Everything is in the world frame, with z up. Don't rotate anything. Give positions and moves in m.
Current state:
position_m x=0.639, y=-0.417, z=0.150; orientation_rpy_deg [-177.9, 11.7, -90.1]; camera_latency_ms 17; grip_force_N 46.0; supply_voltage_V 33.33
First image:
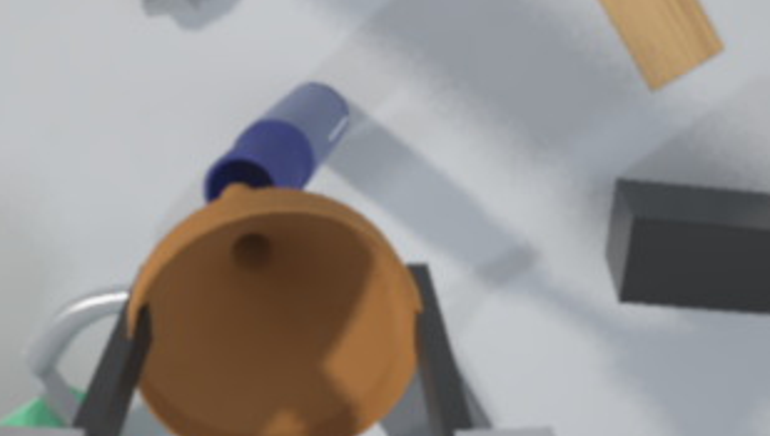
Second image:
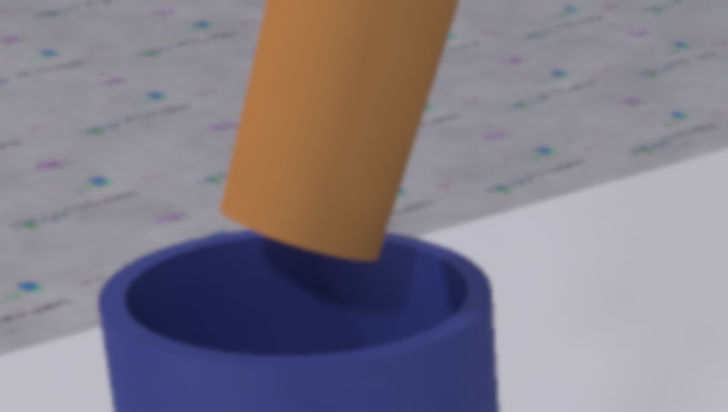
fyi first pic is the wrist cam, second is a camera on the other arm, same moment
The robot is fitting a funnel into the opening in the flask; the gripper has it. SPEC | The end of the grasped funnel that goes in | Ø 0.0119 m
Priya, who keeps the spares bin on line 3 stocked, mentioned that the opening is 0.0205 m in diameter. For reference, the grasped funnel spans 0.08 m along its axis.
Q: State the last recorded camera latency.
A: 17 ms
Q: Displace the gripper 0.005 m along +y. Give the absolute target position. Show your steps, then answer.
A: Now at x=0.639, y=-0.417, z=0.150
Move by x=0.000, y=0.005, z=0.000
x: 0.639 + 0.000 = 0.639
y: -0.417 + 0.005 = -0.412
z: 0.150 + 0.000 = 0.150
Answer: x=0.639, y=-0.412, z=0.150
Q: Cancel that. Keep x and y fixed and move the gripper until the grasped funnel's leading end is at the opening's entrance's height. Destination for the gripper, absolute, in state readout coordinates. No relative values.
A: x=0.639, y=-0.417, z=0.146
